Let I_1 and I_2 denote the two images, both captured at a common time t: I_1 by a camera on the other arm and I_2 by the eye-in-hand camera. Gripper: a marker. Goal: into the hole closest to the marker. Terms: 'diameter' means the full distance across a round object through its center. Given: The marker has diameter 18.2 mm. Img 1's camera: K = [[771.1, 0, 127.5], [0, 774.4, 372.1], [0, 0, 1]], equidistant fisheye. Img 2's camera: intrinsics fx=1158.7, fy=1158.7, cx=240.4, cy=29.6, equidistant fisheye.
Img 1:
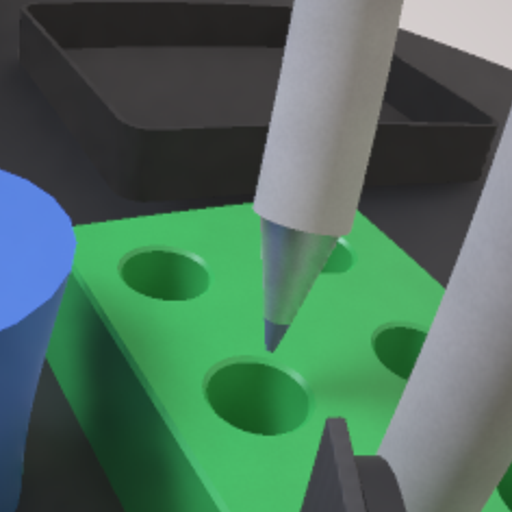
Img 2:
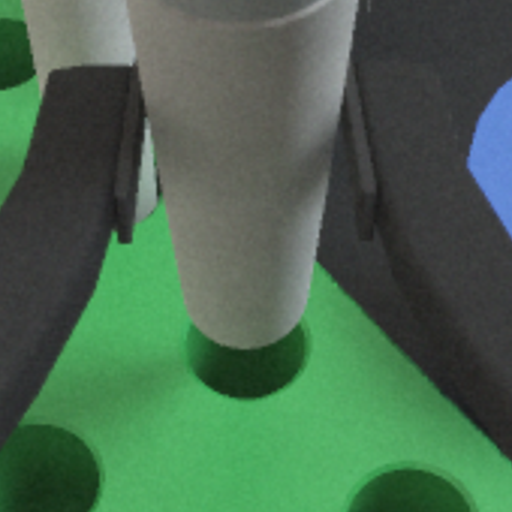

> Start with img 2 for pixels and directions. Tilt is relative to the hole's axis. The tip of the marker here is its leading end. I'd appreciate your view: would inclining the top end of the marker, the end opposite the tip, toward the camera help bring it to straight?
No
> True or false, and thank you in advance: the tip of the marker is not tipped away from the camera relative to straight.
False
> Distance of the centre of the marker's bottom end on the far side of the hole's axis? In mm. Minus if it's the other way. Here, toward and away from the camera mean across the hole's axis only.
-3
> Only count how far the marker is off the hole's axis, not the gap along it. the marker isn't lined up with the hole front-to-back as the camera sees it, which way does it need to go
back, away from the camera
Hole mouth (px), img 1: [259, 393]
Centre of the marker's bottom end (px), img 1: [270, 350]
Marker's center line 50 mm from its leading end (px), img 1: [330, 90]
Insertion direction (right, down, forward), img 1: [-0.09, 0.74, 0.66]
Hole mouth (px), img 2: [245, 342]
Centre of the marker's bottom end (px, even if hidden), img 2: [246, 331]
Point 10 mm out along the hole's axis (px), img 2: [245, 314]
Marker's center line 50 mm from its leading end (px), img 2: [244, 235]
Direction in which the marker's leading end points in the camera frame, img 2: [0.01, 0.48, 0.88]
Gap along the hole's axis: 9 mm
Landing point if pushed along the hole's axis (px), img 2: [246, 356]
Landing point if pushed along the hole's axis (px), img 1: [260, 384]
